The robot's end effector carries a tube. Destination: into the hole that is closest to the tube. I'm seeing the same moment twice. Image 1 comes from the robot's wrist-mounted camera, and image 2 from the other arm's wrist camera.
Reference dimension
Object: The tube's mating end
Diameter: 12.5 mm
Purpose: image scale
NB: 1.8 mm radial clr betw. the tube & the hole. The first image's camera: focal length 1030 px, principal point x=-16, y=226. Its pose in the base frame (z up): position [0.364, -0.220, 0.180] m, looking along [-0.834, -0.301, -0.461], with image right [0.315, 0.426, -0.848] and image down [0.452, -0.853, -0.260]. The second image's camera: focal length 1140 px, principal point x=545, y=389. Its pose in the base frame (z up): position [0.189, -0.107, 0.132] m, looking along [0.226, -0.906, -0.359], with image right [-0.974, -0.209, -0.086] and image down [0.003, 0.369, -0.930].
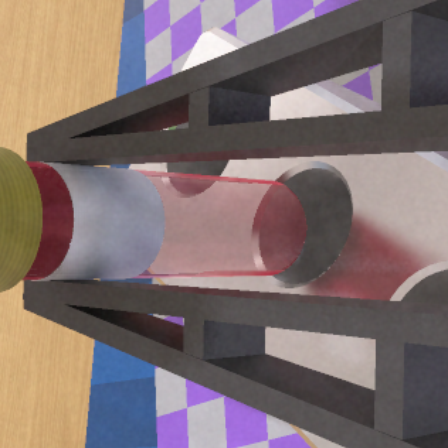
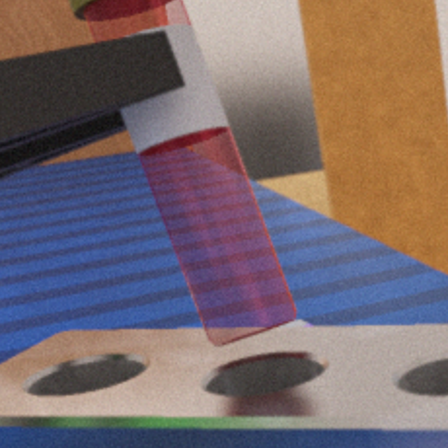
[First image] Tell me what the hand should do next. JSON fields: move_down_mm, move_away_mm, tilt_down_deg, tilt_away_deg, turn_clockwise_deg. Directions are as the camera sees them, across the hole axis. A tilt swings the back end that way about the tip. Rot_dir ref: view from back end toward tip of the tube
{"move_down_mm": -1.8, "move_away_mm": 0.7, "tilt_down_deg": -11, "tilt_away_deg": 13, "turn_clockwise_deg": 0}
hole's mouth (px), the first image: x=299, y=224
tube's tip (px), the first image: x=269, y=228
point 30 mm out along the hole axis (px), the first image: x=122, y=159
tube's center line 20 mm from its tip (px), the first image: x=166, y=225
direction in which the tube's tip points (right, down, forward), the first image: [0.78, 0.02, 0.62]
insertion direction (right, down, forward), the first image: [0.85, 0.26, 0.46]
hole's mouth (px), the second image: x=264, y=372
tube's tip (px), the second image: x=255, y=332
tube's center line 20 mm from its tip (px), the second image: x=203, y=193
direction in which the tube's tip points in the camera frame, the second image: [0.31, 0.94, 0.17]
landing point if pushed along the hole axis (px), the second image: x=262, y=368
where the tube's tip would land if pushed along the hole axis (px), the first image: x=297, y=238
